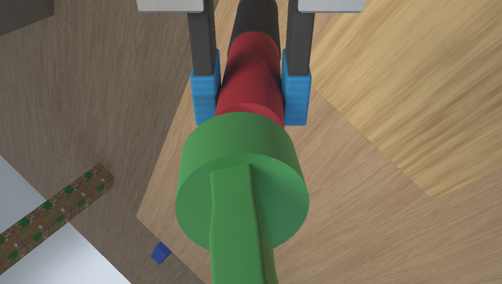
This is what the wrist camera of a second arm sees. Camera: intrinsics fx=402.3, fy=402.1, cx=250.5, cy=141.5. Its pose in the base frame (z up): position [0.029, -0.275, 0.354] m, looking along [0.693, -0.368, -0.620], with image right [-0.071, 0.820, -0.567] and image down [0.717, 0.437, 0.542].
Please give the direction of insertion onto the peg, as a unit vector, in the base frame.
[0.19, -0.52, -0.83]
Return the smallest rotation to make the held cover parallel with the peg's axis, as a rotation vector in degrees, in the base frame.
[6, 2, 0]
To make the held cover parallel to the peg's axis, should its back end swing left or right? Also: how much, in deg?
6° left
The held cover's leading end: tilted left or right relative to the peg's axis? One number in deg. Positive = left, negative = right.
6
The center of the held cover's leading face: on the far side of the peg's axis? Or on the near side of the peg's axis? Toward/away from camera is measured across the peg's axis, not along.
Far side
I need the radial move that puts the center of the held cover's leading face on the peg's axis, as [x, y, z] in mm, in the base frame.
[-0.7, 1.4, -1.0]
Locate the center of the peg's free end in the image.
(247, 135)
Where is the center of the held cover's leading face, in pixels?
(238, 161)
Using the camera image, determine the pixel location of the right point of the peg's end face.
(284, 139)
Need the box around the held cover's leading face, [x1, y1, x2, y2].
[181, 111, 295, 205]
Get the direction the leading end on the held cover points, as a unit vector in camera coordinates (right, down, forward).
[-0.08, -0.53, 0.84]
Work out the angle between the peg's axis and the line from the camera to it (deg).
32
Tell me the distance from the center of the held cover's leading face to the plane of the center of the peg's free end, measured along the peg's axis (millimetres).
11
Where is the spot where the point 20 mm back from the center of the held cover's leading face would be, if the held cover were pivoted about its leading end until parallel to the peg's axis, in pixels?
(232, 220)
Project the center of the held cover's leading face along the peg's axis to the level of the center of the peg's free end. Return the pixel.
(241, 137)
